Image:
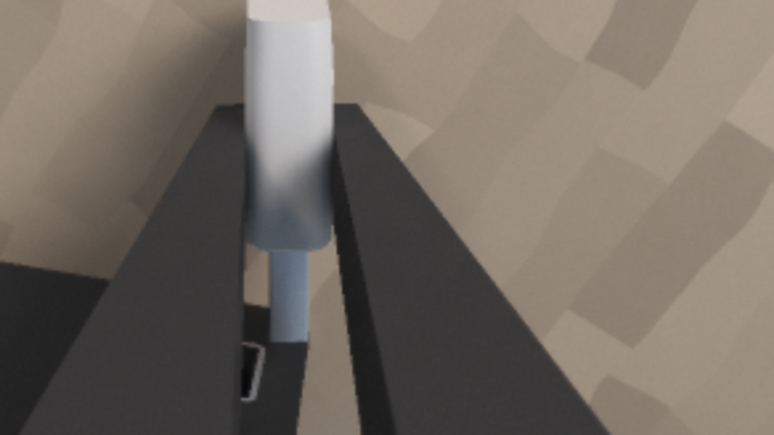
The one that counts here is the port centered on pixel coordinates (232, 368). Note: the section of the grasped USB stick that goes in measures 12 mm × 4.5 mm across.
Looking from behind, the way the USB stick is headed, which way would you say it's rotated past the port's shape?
Counterclockwise.
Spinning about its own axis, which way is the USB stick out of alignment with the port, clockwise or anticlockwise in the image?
It's out anticlockwise.
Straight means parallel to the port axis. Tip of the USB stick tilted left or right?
Right
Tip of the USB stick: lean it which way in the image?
Left
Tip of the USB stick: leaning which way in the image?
Right
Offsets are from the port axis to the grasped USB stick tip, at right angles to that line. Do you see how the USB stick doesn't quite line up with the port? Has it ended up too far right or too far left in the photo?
It's ended up too far right.
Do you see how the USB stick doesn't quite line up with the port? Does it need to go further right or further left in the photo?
It needs to go further left.
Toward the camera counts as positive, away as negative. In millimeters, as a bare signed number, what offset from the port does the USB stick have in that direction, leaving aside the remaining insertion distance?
-7.7
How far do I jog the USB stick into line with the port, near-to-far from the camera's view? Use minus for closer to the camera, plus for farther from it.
-7.7 mm
